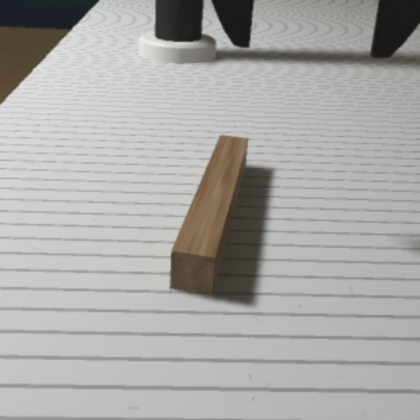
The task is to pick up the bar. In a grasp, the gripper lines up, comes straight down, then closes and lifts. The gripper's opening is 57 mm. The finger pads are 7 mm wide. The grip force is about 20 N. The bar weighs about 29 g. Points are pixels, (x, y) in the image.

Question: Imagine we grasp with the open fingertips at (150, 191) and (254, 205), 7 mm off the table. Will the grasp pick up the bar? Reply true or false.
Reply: true
